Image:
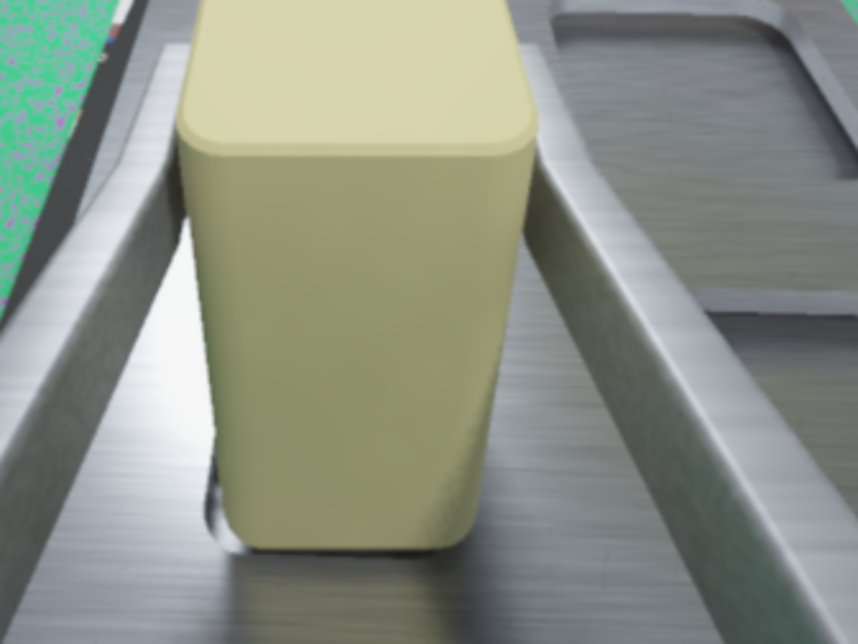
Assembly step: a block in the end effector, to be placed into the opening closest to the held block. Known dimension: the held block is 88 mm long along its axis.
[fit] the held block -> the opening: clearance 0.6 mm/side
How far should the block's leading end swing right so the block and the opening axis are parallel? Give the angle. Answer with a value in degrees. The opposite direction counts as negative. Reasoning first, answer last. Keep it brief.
Leading end at [348, 421]
50 mm back along its center line: [351, 232]
If it were straight, that would be at [350, 244]
The difference has a component of 0.7 px right
At about 6.6 px/mm, that's 0.7 / 6.6 = 0.1 mm
Its tail end leans asin(0.1 / 50) = 0° that way
So: 0

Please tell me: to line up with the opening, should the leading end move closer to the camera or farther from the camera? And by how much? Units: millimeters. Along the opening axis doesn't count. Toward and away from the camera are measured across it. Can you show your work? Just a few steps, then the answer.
Leading end at [348, 421], opening at [332, 422]
Gap along the axis ≈ 3.6 mm
Pushed straight in, it lands at [347, 431]
Its miss has a component of 8.6 px closer to the camera
Scale that way ≈ 5.5 px/mm
Offset = 8.6 / 5.5 = 1.6 mm
So: farther, 1.6 mm

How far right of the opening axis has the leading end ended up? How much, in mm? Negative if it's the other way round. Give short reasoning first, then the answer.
Leading end at [348, 421], opening at [332, 422]
Gap along the axis ≈ 3.6 mm
Pushed straight in, it lands at [347, 431]
Its miss has a component of 15.8 px right
Scale that way ≈ 5.41 px/mm
Offset = 15.8 / 5.41 = 2.9 mm
So: 2.9

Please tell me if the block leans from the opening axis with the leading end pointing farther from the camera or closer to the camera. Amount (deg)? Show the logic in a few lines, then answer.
If it were straight, the block would be seen about 28° from end-on
It's seen about 30° from end-on
Its tail end leans 30 - 28 = 2° farther from the camera, so its leading end points closer to the camera
So: closer, 2 degrees

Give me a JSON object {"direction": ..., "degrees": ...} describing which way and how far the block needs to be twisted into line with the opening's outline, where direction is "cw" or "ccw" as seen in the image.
{"direction": "cw", "degrees": 2}

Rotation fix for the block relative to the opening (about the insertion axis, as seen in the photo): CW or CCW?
CW

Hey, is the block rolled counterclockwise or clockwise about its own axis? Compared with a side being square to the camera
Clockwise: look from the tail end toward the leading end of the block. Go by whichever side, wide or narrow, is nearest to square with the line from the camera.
counterclockwise

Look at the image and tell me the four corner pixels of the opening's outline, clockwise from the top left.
[230, 313], [441, 318], [460, 561], [196, 552]

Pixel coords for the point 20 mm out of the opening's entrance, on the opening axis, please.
[331, 361]

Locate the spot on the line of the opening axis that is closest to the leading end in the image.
[332, 412]
